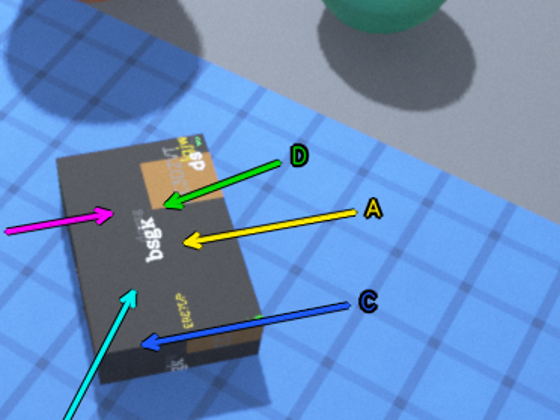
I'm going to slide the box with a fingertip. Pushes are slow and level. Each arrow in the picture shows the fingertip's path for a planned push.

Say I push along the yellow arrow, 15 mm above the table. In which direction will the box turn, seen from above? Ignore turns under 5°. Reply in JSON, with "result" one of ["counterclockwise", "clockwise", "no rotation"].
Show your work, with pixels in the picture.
The push goes from (354, 212) to (186, 242).
In the picture, it goes mostly left.
The center of mass is at (154, 253). Projected to the push's height, it's at (154, 246).
The push's line passes through the center of mass.
Pushing left, through the center of mass, slides it with almost no turn.
Answer: {"result": "no rotation"}
